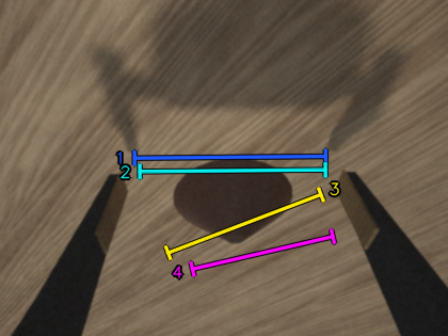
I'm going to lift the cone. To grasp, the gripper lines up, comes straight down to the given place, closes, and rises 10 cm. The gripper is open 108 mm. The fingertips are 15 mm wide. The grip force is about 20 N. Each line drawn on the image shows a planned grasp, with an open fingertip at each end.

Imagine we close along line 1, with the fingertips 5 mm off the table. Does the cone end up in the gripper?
No.
